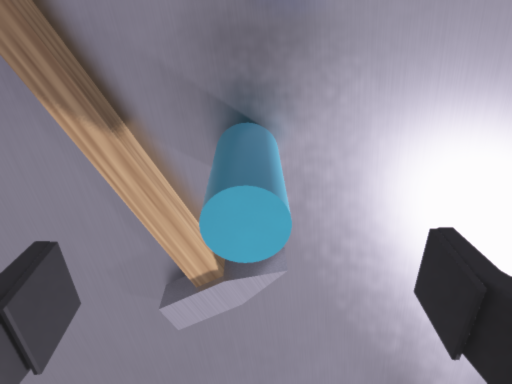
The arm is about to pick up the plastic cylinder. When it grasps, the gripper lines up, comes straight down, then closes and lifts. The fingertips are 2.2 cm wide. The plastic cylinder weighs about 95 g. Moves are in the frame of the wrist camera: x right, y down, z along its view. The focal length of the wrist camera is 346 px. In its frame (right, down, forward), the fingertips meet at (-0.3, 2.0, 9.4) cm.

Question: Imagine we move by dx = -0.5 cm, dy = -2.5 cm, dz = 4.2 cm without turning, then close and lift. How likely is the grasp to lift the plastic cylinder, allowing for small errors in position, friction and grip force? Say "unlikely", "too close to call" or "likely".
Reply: unlikely
